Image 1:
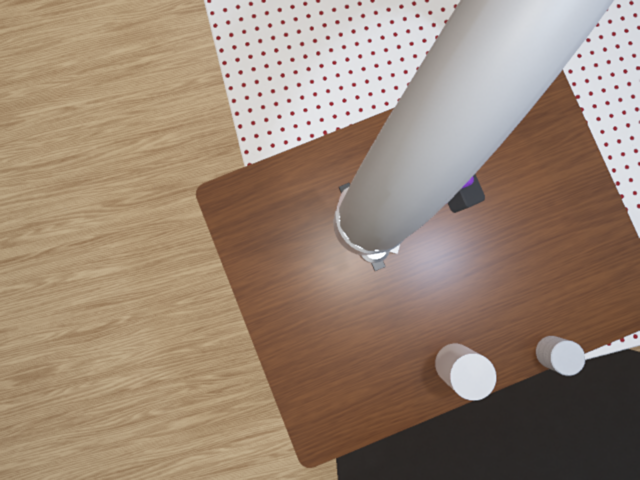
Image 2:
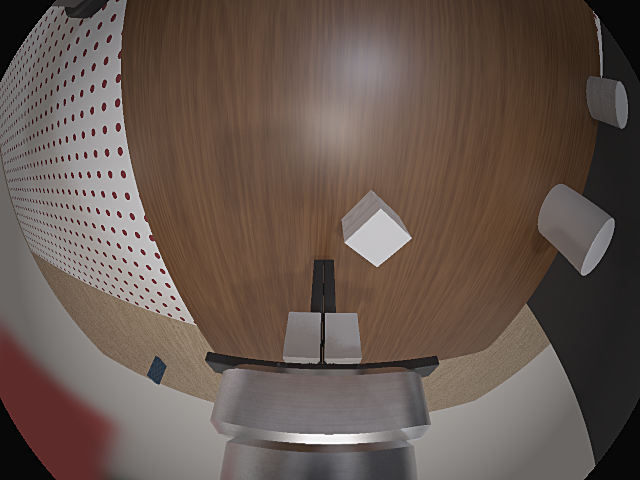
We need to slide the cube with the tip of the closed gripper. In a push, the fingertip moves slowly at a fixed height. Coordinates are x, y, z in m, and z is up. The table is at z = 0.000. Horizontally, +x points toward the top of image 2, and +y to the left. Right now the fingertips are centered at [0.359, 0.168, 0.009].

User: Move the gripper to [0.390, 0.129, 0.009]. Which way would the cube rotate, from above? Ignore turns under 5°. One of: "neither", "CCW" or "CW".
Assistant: CCW

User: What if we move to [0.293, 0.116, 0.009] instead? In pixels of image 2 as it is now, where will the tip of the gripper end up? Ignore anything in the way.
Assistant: [376, 320]
